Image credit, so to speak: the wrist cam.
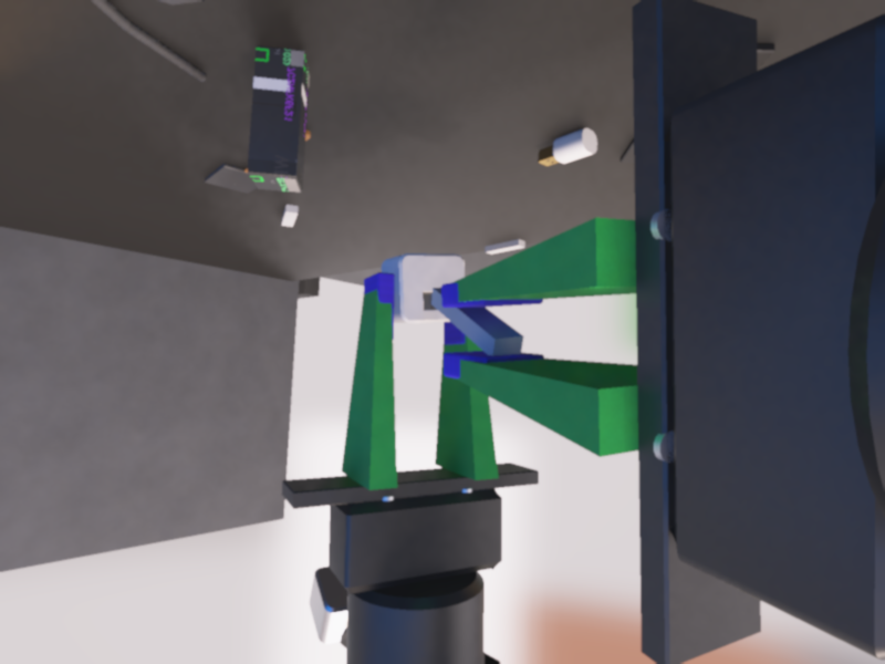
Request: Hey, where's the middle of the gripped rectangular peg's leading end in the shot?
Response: (444, 295)

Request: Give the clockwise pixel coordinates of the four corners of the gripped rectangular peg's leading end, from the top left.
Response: (432, 287), (457, 286), (455, 302), (431, 304)

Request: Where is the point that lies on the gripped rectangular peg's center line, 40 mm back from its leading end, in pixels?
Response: (504, 344)

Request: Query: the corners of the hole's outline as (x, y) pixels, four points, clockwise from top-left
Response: (423, 292), (447, 291), (447, 309), (424, 310)

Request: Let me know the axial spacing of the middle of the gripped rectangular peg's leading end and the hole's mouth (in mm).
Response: 30.7 mm

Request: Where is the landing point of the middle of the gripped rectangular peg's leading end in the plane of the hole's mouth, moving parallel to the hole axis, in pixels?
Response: (408, 299)

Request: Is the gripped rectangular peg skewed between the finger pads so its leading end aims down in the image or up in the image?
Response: up

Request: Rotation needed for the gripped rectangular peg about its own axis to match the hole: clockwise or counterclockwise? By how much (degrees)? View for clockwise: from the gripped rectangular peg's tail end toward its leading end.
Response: clockwise, 2.9 deg

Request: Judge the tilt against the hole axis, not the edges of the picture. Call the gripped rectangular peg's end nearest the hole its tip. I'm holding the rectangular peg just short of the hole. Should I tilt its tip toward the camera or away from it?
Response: Toward the camera.

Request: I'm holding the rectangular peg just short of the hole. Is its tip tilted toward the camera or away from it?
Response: Away from the camera.

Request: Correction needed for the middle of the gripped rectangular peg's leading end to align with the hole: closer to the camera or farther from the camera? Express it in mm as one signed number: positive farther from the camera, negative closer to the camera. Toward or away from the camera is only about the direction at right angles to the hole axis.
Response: 11.3

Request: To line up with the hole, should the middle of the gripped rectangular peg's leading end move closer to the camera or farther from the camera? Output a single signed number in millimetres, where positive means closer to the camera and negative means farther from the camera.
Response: -11.3
